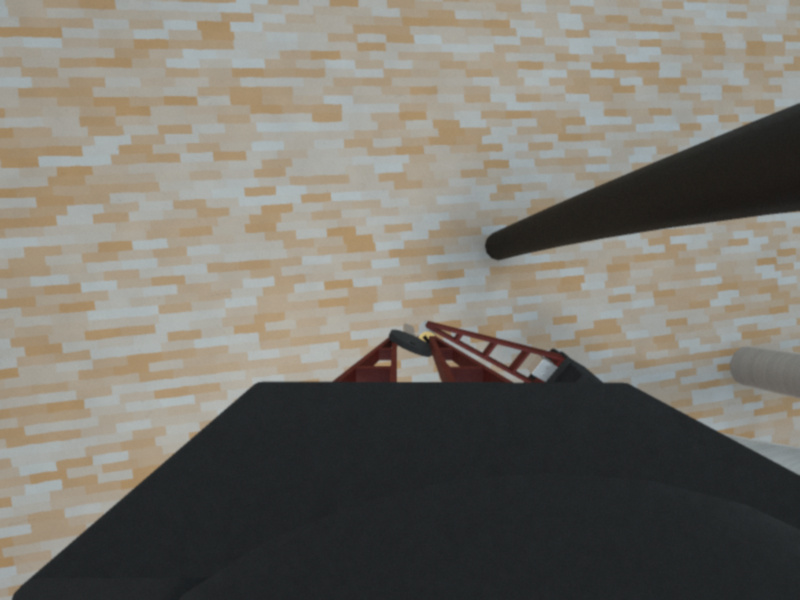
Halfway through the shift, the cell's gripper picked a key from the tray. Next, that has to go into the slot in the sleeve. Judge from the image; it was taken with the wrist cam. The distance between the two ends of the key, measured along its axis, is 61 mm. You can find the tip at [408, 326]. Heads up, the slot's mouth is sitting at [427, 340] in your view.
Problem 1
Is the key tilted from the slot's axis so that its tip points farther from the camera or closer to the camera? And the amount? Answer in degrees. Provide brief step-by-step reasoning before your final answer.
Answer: Tip at [408, 326]
50 mm back along its center line: [411, 343]
If it were straight, that would be at [404, 347]
The difference has a component of 4.3 px closer to the camera
At about 1.65 px/mm, that's 4.3 / 1.65 = 2.6 mm
Its back end leans asin(2.6 / 50) = 3° that way, so its tip points farther from the camera
Answer: 3° farther
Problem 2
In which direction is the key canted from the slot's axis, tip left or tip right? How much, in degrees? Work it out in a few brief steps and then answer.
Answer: Tip at [408, 326]
50 mm back along its center line: [411, 343]
If it were straight, that would be at [404, 347]
The difference has a component of 6.7 px right
At about 1.72 px/mm, that's 6.7 / 1.72 = 3.9 mm
Its back end leans asin(3.9 / 50) = 4° that way, so its tip points left
Answer: 4° left
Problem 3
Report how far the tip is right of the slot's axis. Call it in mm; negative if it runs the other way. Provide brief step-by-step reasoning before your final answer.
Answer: Tip at [408, 326], slot at [427, 340]
Gap along the axis ≈ 9.4 mm
Pushed straight in, it lands at [409, 322]
Its miss has a component of 19.4 px left
Scale that way ≈ 1.31 px/mm
Offset = 19.4 / 1.31 = 14.8 mm
Answer: -14.8
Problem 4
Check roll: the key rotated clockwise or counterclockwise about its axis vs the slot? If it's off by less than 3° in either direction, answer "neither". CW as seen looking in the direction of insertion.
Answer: counterclockwise
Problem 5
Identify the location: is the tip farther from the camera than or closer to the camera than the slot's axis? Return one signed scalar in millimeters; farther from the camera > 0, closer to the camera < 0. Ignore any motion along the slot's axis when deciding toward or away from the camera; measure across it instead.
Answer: -12.7
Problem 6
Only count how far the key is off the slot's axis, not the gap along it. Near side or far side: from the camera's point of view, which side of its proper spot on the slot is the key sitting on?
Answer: Near side
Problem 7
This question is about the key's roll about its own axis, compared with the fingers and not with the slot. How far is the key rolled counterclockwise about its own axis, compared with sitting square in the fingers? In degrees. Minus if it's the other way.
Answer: -23
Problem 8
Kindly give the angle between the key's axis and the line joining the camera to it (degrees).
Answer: 12
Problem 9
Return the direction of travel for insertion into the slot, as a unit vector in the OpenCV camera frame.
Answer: [0.07, -0.17, 0.98]
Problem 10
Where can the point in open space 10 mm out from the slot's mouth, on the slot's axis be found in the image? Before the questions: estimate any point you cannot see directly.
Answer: [427, 344]
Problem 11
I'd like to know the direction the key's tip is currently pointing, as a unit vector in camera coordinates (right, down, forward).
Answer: [-0.01, -0.12, 0.99]
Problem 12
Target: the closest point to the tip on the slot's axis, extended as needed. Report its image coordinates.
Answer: [427, 344]
